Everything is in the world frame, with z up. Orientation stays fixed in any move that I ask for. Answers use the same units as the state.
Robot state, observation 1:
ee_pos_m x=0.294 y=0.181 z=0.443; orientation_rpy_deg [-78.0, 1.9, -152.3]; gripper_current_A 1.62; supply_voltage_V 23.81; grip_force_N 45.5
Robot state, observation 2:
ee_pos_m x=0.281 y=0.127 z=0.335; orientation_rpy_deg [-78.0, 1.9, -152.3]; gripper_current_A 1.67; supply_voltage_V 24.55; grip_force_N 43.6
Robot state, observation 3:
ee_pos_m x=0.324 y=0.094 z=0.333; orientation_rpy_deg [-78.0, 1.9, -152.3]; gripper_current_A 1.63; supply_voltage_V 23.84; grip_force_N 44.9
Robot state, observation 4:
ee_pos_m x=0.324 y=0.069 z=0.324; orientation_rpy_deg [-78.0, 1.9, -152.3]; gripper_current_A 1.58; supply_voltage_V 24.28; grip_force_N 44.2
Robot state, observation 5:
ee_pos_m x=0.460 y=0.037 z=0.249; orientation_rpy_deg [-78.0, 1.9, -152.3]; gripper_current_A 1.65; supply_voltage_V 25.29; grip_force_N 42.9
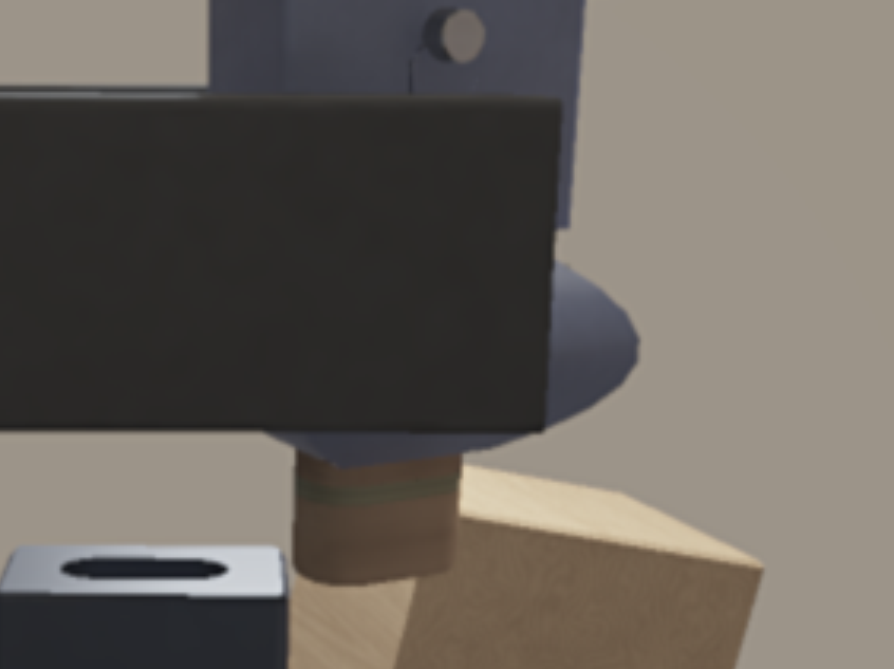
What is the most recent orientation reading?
[-78.0, 1.9, -152.3]
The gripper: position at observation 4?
x=0.324 y=0.069 z=0.324
